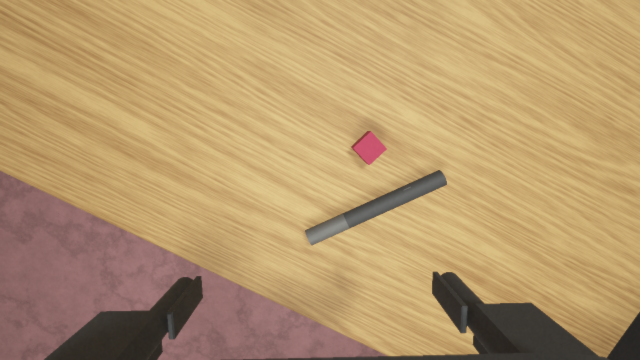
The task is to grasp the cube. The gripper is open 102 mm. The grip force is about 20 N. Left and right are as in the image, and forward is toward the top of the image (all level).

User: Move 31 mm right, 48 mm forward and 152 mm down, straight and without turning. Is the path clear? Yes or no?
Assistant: Yes

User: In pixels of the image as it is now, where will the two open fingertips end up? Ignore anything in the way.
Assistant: (294, 154) and (408, 152)

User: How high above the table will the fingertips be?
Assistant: 21 mm
